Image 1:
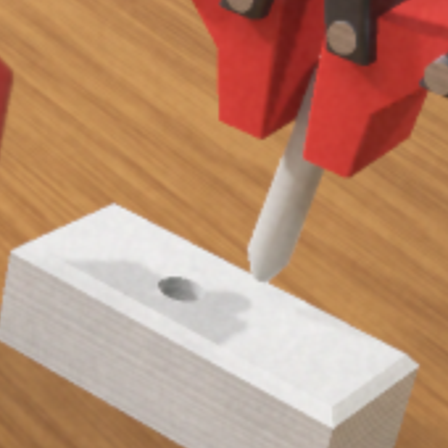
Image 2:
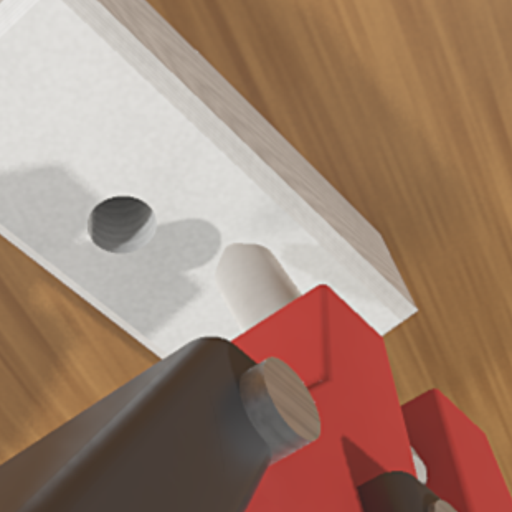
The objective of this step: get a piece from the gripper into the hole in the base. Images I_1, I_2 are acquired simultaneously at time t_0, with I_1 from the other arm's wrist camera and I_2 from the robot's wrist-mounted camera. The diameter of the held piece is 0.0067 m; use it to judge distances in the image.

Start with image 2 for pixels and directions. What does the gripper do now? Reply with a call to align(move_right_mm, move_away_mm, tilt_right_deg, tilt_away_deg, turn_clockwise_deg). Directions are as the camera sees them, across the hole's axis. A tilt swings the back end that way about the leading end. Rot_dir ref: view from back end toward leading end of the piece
align(-10.9, -3.6, -10, 4, 0)
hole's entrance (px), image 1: (181, 289)
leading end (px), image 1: (259, 278)
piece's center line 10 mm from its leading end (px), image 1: (281, 220)
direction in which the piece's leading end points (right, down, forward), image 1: [-0.32, 0.87, 0.37]
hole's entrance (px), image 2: (122, 225)
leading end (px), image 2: (233, 253)
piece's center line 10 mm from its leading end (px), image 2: (266, 304)
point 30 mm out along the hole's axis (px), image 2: (144, 434)
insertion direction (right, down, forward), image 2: [-0.10, -0.52, 0.85]
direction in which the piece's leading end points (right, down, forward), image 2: [-0.25, -0.42, 0.87]
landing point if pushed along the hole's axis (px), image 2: (228, 233)
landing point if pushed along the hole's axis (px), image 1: (254, 299)
